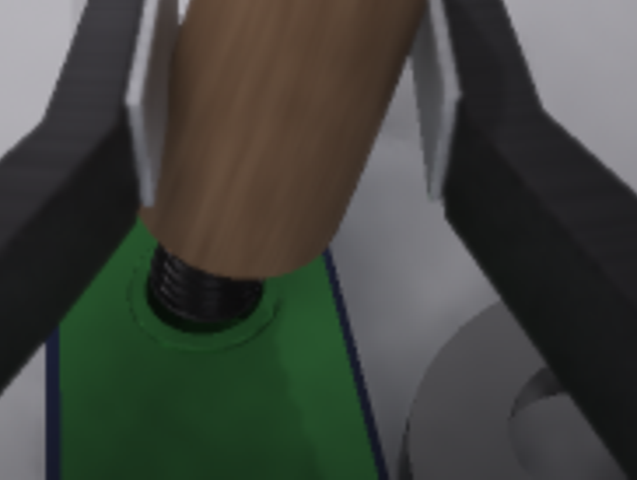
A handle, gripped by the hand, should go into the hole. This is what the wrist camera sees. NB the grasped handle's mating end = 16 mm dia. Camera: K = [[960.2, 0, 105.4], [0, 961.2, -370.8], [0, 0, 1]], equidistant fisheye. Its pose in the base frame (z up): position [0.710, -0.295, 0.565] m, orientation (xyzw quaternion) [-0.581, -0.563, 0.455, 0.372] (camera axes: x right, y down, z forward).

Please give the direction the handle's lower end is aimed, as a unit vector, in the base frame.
[-0.03, -0.24, -0.97]

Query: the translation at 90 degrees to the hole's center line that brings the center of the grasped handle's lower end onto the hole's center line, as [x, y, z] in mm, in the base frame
[-0.2, 0.0, 0.0]

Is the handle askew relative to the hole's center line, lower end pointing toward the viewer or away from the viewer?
away

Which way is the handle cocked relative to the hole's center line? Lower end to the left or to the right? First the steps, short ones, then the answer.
Lower end at (203, 279)
50 mm back along its center line: (296, 35)
If it were straight, that would be at (181, 26)
The difference has a component of 112.8 px to the right
At about 9.5 px/mm, that's 112.8 / 9.5 = 11.9 mm
Its top leans asin(11.9 / 50) = 14° that way, so its lower end points to the left
So: left

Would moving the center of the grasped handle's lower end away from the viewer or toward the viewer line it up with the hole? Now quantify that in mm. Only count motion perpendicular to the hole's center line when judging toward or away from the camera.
0.2 mm away

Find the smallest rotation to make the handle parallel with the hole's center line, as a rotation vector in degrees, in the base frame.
[14, -2, 0]
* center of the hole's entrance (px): (204, 286)
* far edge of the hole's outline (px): (200, 241)
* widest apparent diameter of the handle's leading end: 104 px
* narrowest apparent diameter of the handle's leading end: 82 px
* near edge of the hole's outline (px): (208, 334)
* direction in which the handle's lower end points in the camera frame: [-0.13, 0.93, 0.35]
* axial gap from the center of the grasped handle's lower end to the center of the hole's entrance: 2.2 mm
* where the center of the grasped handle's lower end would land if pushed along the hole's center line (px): (204, 287)
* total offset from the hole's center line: 0.2 mm
